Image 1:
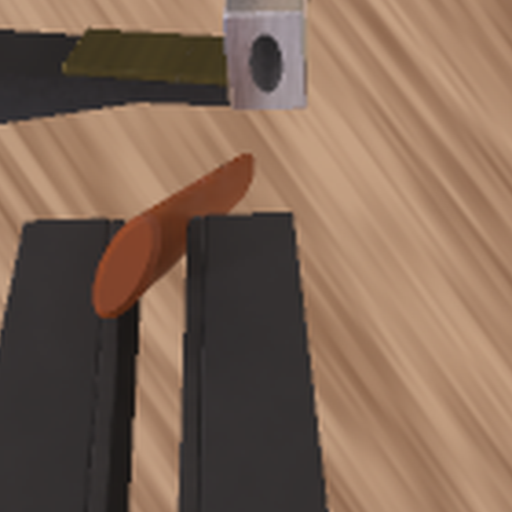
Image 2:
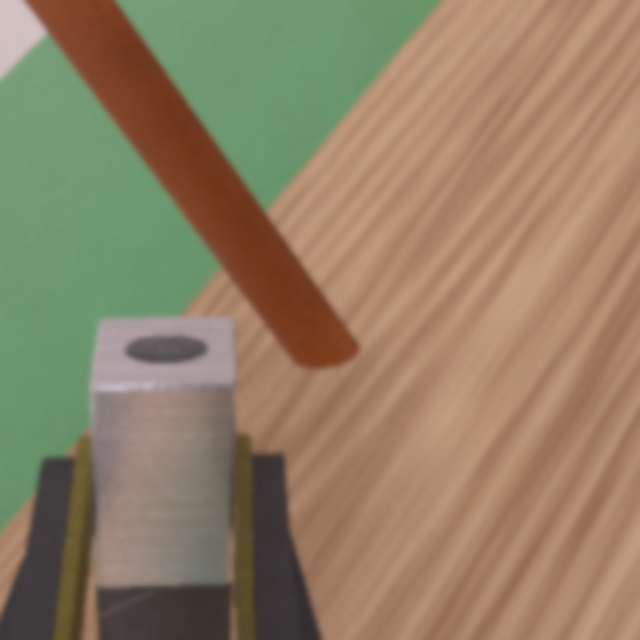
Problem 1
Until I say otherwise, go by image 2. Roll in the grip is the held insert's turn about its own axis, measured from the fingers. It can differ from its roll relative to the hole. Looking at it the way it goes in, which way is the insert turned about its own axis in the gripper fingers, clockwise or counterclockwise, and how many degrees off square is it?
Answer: 29° clockwise
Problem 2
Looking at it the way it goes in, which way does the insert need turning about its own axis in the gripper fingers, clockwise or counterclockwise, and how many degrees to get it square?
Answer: 29° counterclockwise
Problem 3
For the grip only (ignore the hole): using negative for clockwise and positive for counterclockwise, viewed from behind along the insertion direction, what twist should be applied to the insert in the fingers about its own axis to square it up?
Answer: 29°
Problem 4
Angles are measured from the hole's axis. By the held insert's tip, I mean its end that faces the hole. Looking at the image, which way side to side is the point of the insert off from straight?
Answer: Right
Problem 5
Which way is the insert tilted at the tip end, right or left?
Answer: Right
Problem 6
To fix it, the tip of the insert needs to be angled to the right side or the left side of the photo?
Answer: It needs to be angled to the left side.
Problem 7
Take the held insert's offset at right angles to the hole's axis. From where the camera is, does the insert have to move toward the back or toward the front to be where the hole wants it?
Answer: back
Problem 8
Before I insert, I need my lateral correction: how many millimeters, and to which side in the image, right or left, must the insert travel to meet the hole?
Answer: 16 mm, left
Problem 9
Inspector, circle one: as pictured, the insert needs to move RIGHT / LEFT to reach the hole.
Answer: Left
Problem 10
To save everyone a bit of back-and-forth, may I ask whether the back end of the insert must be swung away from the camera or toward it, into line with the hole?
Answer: Away
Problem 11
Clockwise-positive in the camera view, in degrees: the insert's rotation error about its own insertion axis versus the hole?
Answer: 27°
